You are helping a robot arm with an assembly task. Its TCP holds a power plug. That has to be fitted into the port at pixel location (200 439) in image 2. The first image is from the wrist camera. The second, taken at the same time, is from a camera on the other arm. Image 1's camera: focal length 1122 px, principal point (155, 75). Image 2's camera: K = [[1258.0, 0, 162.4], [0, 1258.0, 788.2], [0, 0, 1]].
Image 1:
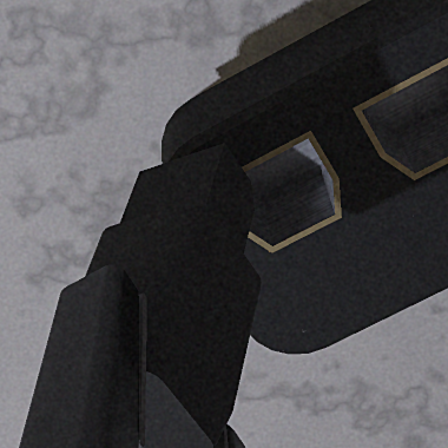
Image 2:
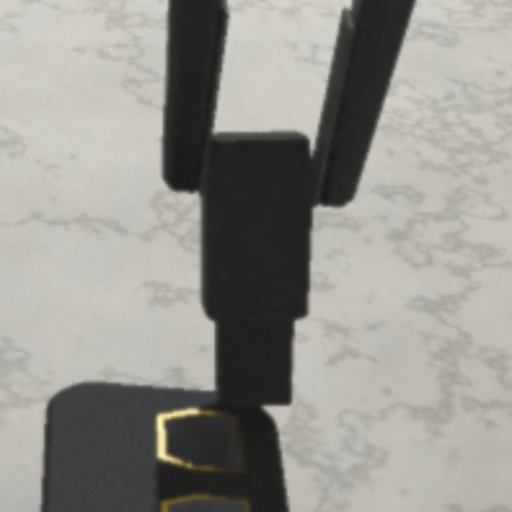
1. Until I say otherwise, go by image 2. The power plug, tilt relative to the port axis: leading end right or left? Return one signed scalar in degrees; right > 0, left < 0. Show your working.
Leading end at (251, 395)
30 mm back along its center line: (255, 217)
If it were straight, that would be at (282, 239)
The difference has a component of 30.5 px left
At about 5.96 px/mm, that's 30.5 / 5.96 = 5.1 mm
Its back end leans asin(5.1 / 30) = 10° that way, so its leading end points right
=> 10
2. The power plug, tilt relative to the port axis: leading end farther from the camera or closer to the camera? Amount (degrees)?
19 degrees closer
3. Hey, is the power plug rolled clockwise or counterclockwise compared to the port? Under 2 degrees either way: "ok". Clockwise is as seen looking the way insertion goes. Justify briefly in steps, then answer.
Across its leading end, its midline runs from (217, 397) to (286, 394)
Matched to the port, that would run from (217, 397) to (286, 394)
So it's rolled about 0°
=> ok
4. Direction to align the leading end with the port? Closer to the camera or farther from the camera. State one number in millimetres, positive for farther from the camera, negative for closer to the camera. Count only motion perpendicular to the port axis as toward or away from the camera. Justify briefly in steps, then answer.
Image 2: leading end at (251, 395), port at (200, 439)
Image 1: leading end at (203, 187), port at (283, 196)
Let g be the gap along the axis, d the offset away from image 2's camera, and s the offset to the right in image 2
s ≈ 7.8 mm
In image 2 it looks 9.1 mm out along the axis: 0.81 g + 0.58 d - 0.01 s = 9.1
In image 1 it looks -11.1 mm across the axis (right is positive): -0.99 d - 0.12 s = -11.1
Solving: g = 4.0 mm, d = 10.3 mm
=> -10.3
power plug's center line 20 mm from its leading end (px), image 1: (173, 285)
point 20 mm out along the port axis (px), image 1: (298, 262)
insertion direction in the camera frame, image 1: [0.00, -0.35, 0.94]
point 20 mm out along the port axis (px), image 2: (216, 340)
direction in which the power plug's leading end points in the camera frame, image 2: [0.02, 0.85, 0.52]
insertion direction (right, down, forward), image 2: [-0.11, 0.62, 0.78]
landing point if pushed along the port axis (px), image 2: (248, 414)
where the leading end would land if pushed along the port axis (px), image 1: (202, 175)
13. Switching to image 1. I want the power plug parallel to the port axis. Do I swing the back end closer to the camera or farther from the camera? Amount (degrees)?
14 degrees closer
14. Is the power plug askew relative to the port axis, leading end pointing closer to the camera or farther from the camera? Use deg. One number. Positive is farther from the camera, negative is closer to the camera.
-14
